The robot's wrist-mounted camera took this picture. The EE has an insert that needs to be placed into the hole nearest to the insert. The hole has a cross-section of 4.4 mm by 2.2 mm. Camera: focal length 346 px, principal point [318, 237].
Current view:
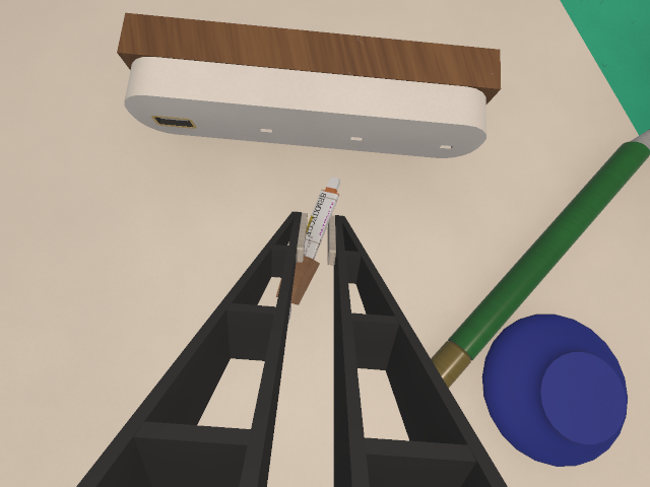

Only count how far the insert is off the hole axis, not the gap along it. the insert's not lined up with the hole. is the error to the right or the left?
to the left

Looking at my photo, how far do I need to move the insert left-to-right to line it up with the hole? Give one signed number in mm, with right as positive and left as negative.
+6.5 mm

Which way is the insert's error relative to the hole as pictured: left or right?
Left

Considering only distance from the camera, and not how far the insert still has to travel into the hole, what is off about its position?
It is too close to the camera

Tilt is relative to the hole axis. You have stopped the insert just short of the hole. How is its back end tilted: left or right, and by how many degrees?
Left, 16.7°
